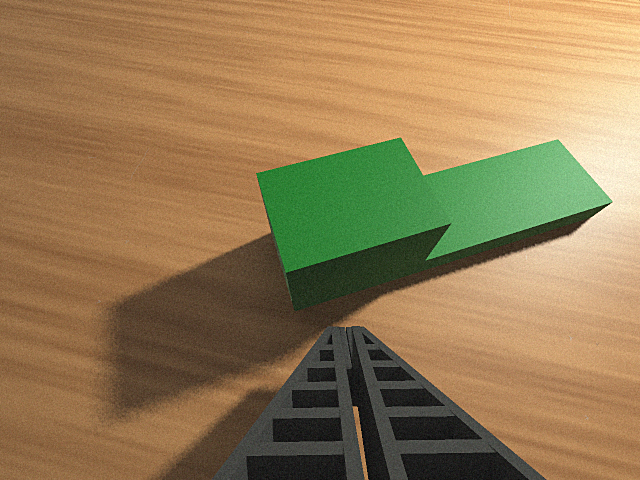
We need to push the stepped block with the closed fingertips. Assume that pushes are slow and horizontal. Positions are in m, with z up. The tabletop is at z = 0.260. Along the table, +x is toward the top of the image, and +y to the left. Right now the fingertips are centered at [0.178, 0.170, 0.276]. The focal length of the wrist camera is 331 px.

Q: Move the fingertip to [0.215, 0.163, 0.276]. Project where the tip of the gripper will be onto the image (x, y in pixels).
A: [361, 249]

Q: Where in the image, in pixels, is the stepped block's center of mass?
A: [400, 218]

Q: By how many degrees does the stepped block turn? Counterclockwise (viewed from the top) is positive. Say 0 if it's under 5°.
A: -11
